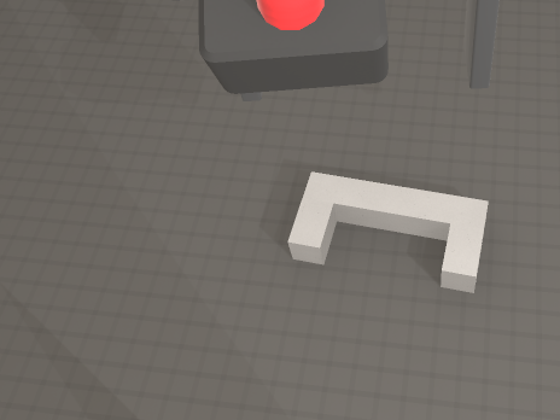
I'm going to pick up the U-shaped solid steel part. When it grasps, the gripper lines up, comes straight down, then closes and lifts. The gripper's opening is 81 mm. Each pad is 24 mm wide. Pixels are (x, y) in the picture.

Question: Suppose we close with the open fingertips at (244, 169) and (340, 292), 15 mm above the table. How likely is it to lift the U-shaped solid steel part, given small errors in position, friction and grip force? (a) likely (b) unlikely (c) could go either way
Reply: c
